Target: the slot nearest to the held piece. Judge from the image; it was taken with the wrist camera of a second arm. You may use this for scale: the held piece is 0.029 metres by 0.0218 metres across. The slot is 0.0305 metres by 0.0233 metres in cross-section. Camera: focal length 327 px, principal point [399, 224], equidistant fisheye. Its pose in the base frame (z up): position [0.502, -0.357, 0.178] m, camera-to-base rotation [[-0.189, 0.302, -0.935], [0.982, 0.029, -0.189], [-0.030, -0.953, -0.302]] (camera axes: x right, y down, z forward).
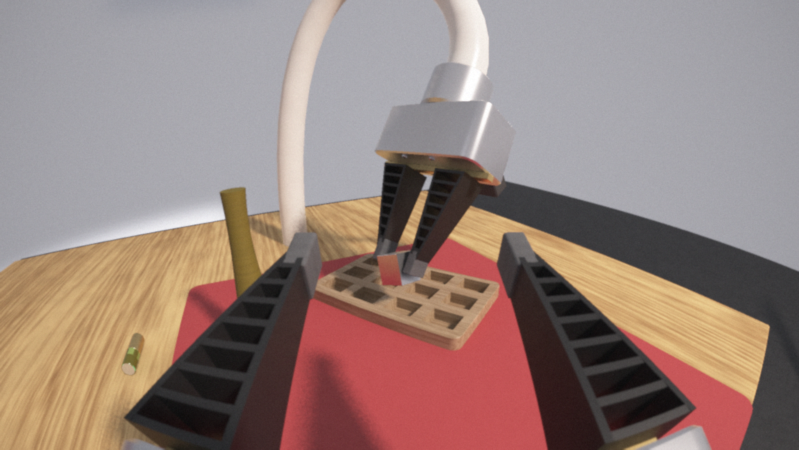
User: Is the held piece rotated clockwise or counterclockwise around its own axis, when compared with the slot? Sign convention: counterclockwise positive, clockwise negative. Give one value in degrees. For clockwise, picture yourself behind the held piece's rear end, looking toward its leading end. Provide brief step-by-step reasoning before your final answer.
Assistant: Across its leading end, its midline runs from [391, 285] to [410, 280]
Matched to the slot, that would run from [394, 285] to [407, 280]
So it's rolled about 15° clockwise
=> -15

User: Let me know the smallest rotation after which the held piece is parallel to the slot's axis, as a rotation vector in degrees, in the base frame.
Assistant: [-12, 17, 0]

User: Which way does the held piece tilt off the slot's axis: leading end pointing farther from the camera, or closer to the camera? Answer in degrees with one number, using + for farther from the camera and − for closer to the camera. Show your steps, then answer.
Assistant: If it were straight, the held piece would be seen about 62° from end-on
It's seen about 81° from end-on
Its rear end leans 81 - 62 = 19° farther from the camera, so its leading end points closer to the camera
=> -19

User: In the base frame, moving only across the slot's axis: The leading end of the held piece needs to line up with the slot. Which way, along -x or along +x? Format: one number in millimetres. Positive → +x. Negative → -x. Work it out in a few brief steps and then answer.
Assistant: Move right ≈ 0.9 mm, along [-0.20, 0.98, 0.00]
Move farther from the camera ≈ 1.4 mm, along [-0.98, -0.20, 0.00]
x: 0.9 × -0.2 + 1.4 × -0.98 = -1.6 mm
=> -1.6

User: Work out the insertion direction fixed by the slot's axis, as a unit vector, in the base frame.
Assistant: [0.00, 0.00, -1.00]

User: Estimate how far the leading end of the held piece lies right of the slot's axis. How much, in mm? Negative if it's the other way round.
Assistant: -0.9

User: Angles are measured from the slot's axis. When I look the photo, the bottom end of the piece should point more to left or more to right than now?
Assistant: left

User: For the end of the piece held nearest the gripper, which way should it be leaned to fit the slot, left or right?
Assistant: right
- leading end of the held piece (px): [401, 282]
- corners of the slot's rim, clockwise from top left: [382, 307], [396, 296], [423, 304], [410, 316]
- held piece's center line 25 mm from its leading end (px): [396, 255]
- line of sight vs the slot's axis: 58 deg
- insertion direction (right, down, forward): [0.03, 0.95, 0.30]
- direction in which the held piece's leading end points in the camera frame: [0.18, 0.98, -0.03]
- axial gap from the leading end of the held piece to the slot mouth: 26.0 mm
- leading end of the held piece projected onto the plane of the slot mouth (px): [402, 307]
